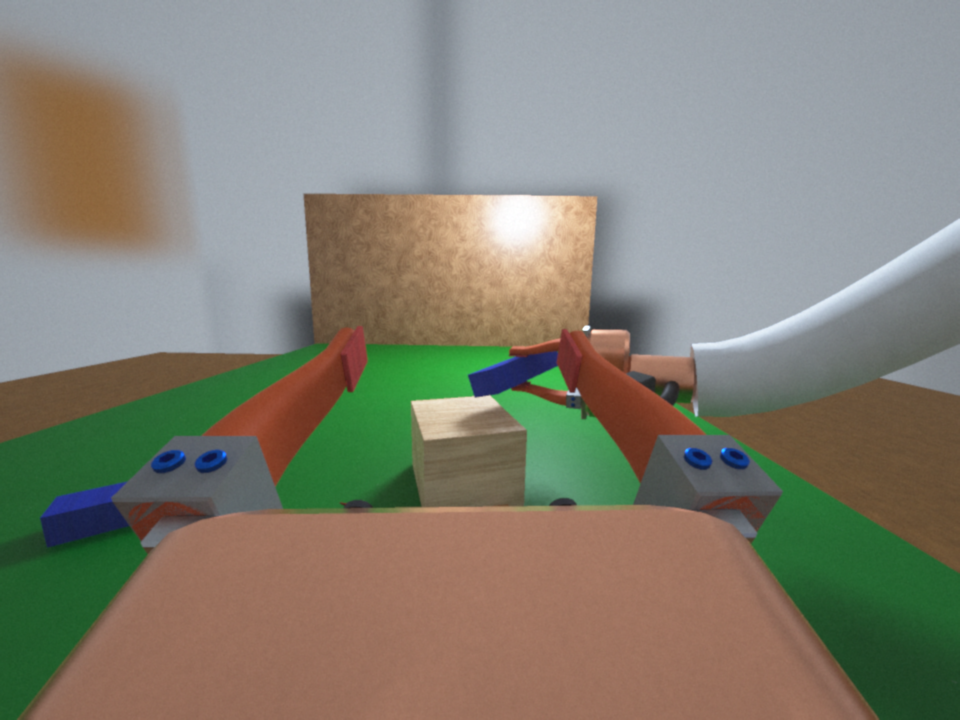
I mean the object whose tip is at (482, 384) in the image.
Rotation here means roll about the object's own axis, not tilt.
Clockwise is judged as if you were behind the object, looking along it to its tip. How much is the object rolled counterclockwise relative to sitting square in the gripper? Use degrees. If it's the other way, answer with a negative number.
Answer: -19
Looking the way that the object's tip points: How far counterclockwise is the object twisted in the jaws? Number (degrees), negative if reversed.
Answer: -19
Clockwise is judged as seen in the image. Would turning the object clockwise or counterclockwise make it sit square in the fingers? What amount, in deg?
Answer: 19° clockwise
